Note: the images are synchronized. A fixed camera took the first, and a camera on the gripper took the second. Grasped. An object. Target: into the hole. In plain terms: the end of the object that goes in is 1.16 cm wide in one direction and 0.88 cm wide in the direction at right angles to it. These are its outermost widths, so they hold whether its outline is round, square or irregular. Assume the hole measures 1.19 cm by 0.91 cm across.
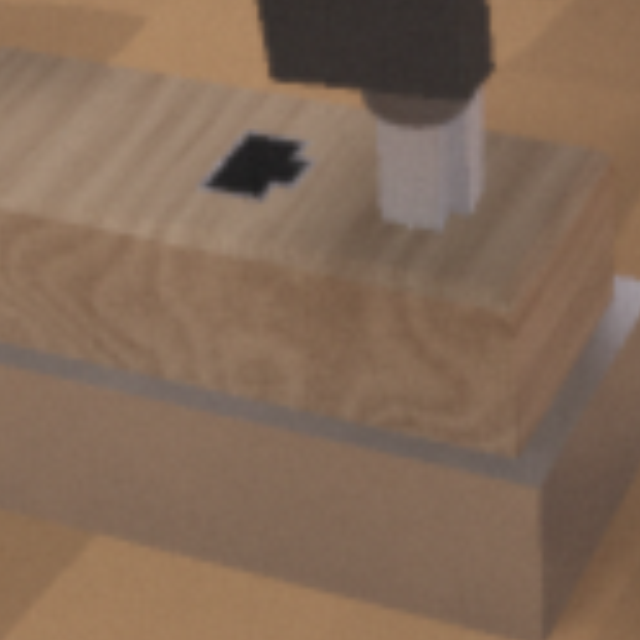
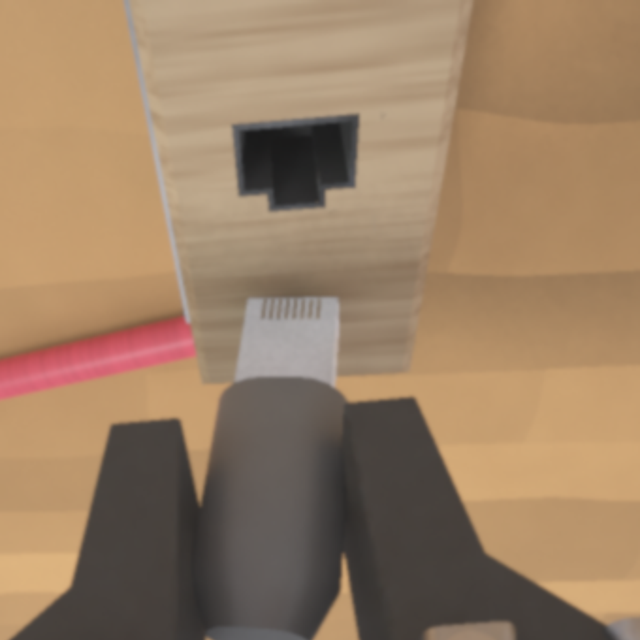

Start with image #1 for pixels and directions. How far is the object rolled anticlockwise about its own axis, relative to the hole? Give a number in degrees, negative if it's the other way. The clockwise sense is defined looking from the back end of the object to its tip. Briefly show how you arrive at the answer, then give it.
Across its tip, its midline runs from (389, 184) to (466, 200)
Matched to the hole, that would run from (390, 183) to (466, 202)
So it's rolled about 3° anticlockwise
So: 3
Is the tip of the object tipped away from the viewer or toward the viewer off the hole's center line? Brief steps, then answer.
Tip at (428, 192)
10 mm back along its center line: (425, 120)
If it were straight, that would be at (424, 112)
The difference has a component of 7.4 px toward the viewer
At about 4.88 px/mm, that's 7.4 / 4.88 = 1.5 mm
Its back end leans asin(1.5 / 10) = 9° that way, so its tip points away from the viewer
So: away
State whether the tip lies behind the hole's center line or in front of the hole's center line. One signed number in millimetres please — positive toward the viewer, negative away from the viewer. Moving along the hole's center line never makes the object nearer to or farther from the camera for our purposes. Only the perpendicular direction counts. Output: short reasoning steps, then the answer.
Image #1: tip at (428, 192), hole at (254, 165)
Image #2: tip at (294, 315), hole at (296, 157)
Let g be the gap along the axis, d the offset away from image #1's camera, and s the offset to the right in image #1
s ≈ 18.8 mm
In image #1 it looks -4.5 mm out along the axis: 0.85 g + 0.52 d - 0.02 s = -4.5
In image #2 it looks -2.2 mm across the axis (right is positive): 0.93 d + 0.37 s = -2.2
Solving: g = 1.2 mm, d = -9.8 mm
So: 9.8
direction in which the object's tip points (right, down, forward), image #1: [0.07, 0.79, 0.61]
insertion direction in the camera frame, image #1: [0.08, 0.87, 0.49]
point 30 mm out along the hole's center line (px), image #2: (314, 352)
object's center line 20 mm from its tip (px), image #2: (280, 439)
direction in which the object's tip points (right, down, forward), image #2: [0.12, -0.85, 0.51]
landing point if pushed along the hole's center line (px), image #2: (294, 309)
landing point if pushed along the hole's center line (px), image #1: (428, 201)
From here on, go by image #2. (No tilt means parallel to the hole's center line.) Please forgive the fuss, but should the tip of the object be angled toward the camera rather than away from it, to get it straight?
No
